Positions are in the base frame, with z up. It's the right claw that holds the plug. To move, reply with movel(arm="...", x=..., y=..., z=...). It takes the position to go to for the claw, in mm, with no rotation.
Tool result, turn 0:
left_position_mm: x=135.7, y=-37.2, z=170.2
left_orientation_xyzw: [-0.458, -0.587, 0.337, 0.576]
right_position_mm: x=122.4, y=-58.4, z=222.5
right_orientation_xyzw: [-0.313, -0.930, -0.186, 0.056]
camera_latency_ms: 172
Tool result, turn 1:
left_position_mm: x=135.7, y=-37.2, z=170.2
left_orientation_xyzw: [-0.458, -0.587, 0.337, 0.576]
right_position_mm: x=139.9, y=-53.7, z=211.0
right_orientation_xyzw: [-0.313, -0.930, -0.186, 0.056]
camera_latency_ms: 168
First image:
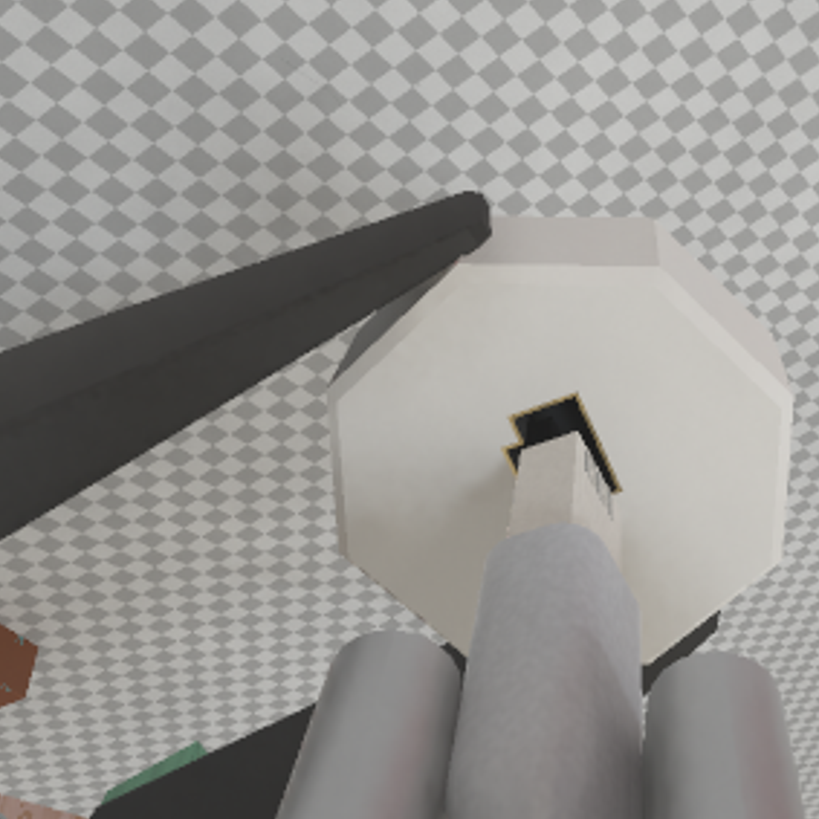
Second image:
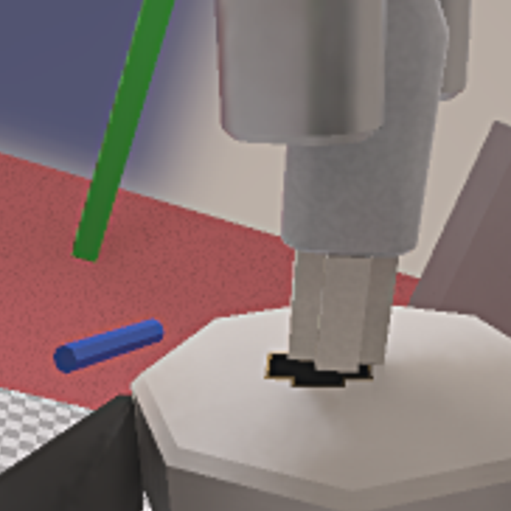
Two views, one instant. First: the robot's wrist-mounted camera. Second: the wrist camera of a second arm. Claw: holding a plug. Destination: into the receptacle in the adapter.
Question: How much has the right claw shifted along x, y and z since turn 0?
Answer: x=17.5, y=4.7, z=-11.5
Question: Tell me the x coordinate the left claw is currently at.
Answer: 135.7
